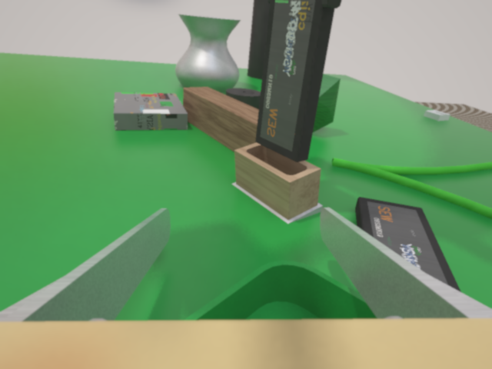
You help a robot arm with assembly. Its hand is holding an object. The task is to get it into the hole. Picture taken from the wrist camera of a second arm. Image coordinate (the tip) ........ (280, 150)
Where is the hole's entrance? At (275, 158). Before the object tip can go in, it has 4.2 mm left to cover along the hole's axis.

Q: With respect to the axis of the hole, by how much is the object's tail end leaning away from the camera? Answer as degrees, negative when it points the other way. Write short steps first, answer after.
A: If it were straight, the object would be seen about 64° from end-on
It's seen about 70° from end-on
Its tail end leans 70 - 64 = 6° away from the camera, so its tip points toward the camera
Answer: 6
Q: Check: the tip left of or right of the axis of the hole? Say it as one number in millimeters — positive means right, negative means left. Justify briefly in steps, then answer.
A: Tip at (280, 150), hole at (275, 158)
Gap along the axis ≈ 4.2 mm
Pushed straight in, it lands at (280, 156)
Its miss has a component of 4.9 px right
Scale that way ≈ 1.65 px/mm
Offset = 4.9 / 1.65 = 3.0 mm
Answer: 3.0
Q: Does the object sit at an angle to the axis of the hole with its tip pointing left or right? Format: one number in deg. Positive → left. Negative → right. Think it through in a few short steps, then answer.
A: Tip at (280, 150)
50 mm back along its center line: (292, 63)
If it were straight, that would be at (282, 65)
The difference has a component of 10.2 px right
At about 1.88 px/mm, that's 10.2 / 1.88 = 5.4 mm
Its tail end leans asin(5.4 / 50) = 6° that way, so its tip points left
Answer: 6
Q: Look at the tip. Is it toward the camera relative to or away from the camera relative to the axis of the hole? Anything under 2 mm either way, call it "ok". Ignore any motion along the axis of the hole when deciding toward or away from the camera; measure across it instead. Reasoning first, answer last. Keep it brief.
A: Tip at (280, 150), hole at (275, 158)
Gap along the axis ≈ 4.2 mm
Pushed straight in, it lands at (280, 156)
Its miss has a component of 2.3 px away from the camera
Scale that way ≈ 0.75 px/mm
Offset = 2.3 / 0.75 = 3.1 mm
Answer: away
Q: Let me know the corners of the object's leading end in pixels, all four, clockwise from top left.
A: (254, 141), (266, 139), (309, 159), (296, 162)
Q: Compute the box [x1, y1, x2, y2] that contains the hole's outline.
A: [243, 143, 310, 176]
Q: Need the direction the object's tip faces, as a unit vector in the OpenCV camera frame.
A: [-0.09, 0.90, 0.43]
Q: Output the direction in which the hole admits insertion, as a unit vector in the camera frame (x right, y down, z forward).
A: [0.03, 0.85, 0.52]
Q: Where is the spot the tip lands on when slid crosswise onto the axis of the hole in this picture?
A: (275, 152)
